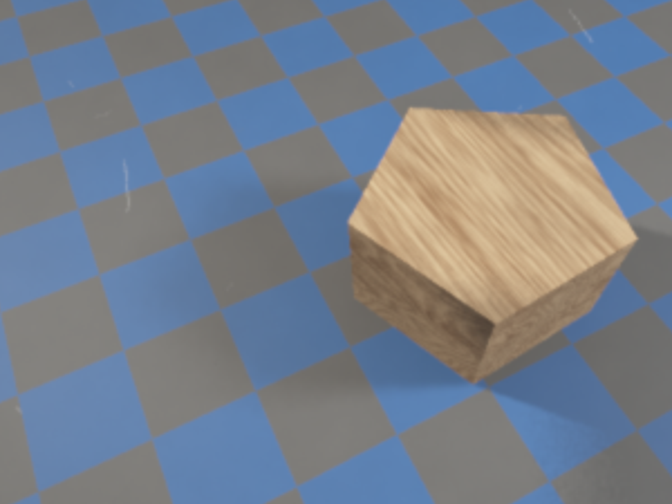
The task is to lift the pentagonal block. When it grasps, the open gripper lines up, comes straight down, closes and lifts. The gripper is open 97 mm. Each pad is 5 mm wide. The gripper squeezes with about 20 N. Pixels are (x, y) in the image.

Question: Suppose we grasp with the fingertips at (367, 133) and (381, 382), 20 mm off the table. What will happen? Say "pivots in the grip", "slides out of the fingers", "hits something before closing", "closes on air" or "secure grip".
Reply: slides out of the fingers
